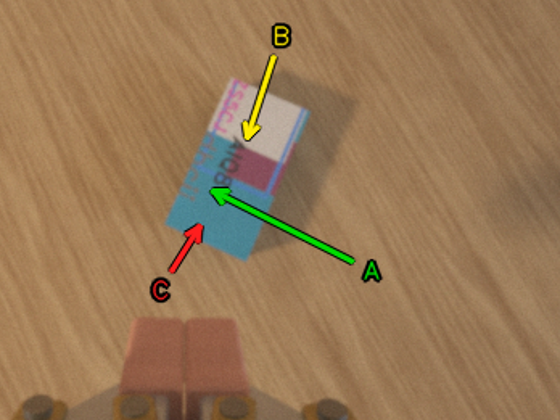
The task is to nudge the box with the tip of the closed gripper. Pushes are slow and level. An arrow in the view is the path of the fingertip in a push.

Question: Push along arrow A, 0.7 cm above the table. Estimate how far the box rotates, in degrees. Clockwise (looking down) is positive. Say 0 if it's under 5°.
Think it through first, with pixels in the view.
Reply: The push goes from (351, 261) to (213, 191).
In the view, it goes mostly left.
The center of mass is at (235, 170).
The push's line passes below the center of mass.
Pushing left, below the center of mass, turns it clockwise.
Answer: 46
